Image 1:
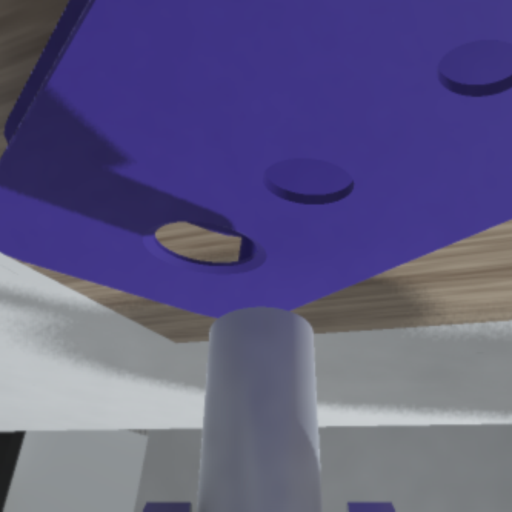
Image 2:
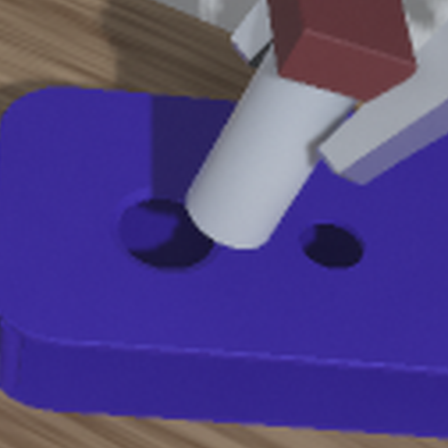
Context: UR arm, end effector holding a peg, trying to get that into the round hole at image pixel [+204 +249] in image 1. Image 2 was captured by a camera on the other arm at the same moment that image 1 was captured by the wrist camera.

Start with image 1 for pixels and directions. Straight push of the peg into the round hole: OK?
No. Tilt the peg's back end 5° to the left and 13° away from the viewer, pivoting on its tip. Move the peg 13 mm to the left and 5 mm away from the viewer. Then slide it straight in.
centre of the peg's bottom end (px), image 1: (261, 335)
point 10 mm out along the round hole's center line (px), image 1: (196, 298)
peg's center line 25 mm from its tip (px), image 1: (259, 485)
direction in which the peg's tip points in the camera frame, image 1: [0.00, -0.70, 0.72]
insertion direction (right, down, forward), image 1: [0.11, -0.83, 0.54]
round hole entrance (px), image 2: (167, 229)
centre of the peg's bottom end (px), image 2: (229, 212)
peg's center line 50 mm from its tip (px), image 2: (339, 33)
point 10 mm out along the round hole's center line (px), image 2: (173, 197)
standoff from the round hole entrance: 17 mm
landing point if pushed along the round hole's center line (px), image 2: (216, 266)
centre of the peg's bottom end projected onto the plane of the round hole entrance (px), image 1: (271, 248)
